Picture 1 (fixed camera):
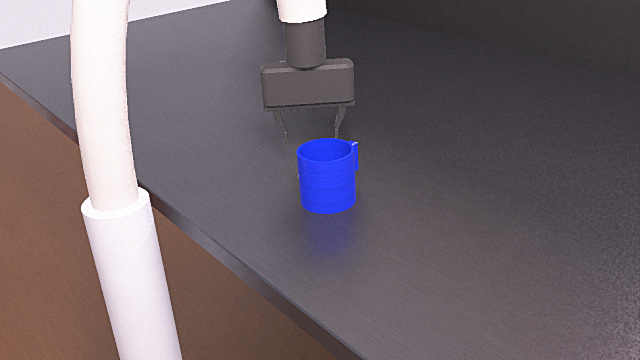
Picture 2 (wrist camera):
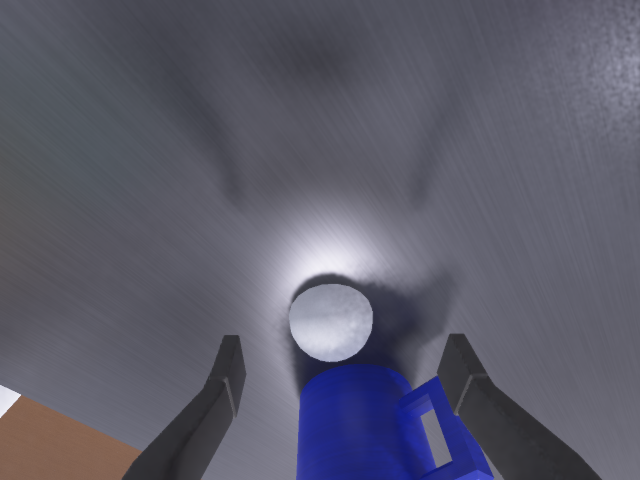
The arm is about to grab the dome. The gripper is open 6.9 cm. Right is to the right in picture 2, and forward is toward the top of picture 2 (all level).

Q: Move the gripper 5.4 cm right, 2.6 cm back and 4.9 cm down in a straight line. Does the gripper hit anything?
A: Yes
